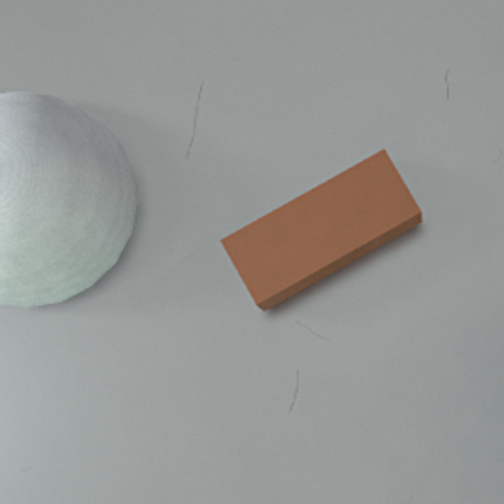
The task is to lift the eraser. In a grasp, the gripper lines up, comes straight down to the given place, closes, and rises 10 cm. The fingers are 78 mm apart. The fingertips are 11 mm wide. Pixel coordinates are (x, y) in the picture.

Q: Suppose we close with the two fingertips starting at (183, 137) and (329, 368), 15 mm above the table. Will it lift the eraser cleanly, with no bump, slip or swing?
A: No
